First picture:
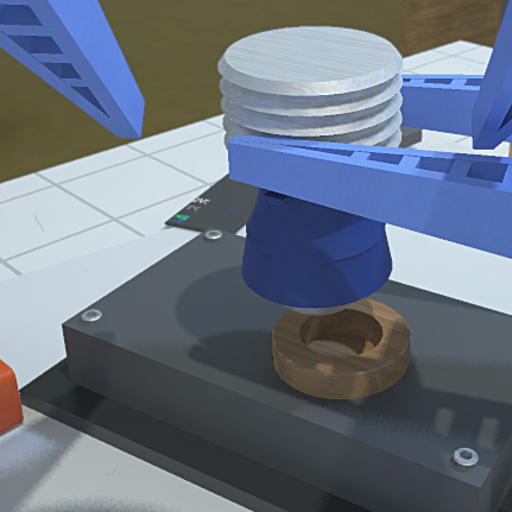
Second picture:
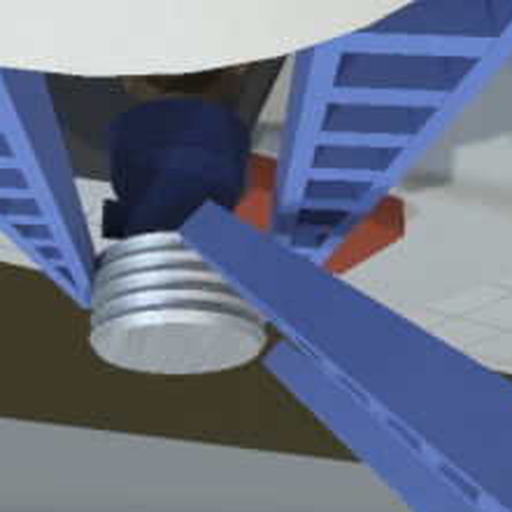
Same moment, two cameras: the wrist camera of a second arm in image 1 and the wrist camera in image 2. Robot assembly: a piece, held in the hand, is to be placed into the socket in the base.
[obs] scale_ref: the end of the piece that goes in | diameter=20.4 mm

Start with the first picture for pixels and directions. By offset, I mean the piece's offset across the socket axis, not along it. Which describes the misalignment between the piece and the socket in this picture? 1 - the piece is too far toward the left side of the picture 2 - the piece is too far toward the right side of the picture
1
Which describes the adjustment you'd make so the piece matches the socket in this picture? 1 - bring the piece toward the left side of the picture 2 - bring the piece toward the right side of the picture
2
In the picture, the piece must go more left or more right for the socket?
More right
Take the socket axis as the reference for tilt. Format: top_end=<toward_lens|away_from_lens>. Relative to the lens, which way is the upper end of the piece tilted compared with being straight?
top_end=toward_lens
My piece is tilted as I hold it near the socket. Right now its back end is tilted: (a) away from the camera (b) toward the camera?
b
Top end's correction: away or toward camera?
away
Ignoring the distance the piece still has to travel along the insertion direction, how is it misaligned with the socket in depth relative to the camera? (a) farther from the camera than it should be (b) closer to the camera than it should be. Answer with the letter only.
a
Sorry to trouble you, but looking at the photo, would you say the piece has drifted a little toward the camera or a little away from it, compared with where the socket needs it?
away
